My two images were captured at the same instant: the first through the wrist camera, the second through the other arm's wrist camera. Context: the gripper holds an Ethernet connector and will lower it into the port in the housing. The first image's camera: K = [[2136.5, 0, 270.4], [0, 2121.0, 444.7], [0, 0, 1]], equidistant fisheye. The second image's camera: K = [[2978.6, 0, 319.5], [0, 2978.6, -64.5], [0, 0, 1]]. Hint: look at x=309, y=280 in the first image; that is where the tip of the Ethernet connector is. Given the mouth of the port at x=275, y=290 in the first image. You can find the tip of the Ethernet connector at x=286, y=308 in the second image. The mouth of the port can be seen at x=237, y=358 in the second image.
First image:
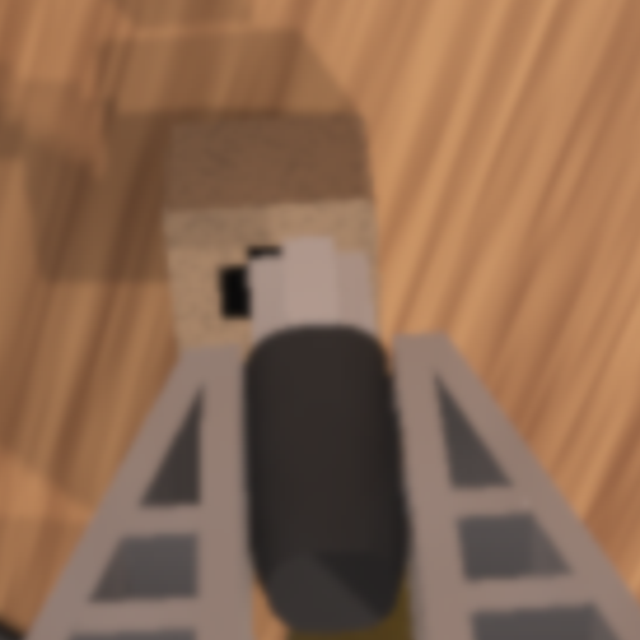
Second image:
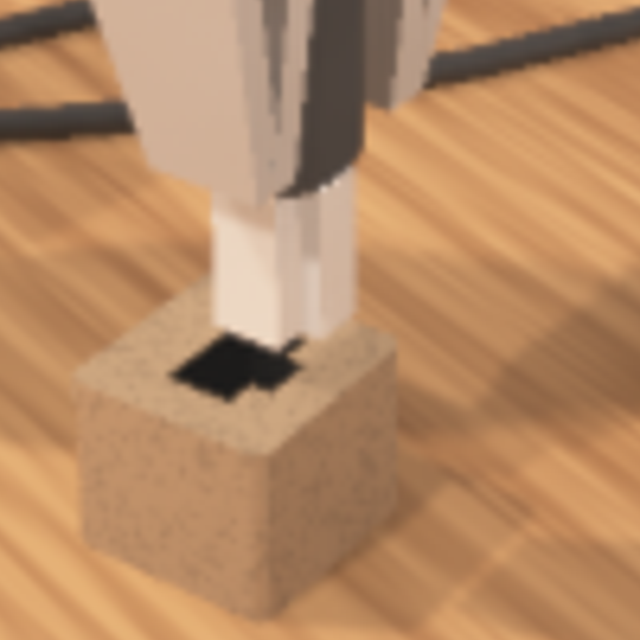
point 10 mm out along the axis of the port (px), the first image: x=277, y=345
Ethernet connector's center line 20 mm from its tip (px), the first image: x=319, y=403
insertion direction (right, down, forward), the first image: [-0.02, -0.63, 0.78]
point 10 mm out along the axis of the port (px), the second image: x=235, y=264
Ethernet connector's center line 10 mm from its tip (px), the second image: x=284, y=209
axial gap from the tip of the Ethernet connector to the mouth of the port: 10 mm
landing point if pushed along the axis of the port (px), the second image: x=287, y=408
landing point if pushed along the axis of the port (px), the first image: x=306, y=224

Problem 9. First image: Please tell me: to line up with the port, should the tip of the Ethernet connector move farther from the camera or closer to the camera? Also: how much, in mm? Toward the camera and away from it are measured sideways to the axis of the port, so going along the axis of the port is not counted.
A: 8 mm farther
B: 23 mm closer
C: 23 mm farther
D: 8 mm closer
A

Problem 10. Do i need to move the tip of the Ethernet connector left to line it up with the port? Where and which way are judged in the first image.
yes

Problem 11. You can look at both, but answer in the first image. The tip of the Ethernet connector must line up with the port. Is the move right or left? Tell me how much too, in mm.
4 mm left

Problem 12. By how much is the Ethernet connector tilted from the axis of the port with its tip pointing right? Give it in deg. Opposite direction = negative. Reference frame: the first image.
0

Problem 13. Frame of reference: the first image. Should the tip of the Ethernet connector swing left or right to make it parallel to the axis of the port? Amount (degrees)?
0°

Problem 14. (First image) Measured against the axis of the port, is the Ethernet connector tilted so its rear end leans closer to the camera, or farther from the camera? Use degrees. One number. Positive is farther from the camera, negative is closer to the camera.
0

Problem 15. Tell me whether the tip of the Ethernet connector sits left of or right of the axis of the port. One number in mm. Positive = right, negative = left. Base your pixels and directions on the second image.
4
